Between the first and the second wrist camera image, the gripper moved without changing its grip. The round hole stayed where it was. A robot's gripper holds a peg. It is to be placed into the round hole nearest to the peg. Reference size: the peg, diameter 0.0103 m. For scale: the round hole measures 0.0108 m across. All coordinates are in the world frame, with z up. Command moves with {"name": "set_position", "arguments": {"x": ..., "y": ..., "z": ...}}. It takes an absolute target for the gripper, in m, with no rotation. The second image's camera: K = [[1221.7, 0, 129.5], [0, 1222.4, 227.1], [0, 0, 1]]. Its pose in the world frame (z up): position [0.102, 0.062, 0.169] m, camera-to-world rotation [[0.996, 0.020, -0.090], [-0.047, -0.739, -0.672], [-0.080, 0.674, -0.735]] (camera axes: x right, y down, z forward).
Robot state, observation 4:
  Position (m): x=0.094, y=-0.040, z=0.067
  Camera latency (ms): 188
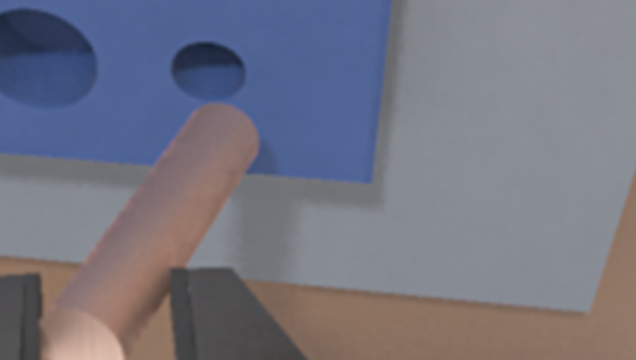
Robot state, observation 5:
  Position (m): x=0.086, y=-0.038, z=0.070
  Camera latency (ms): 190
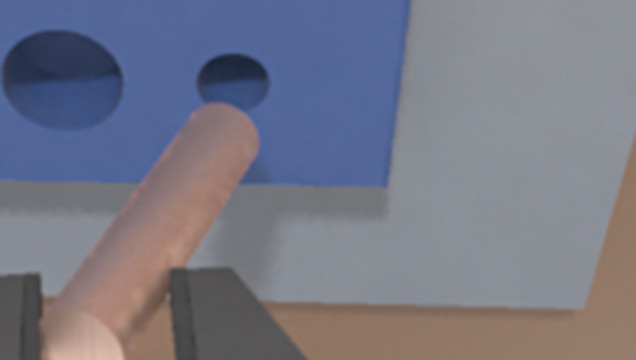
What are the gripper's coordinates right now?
x=0.086, y=-0.038, z=0.070
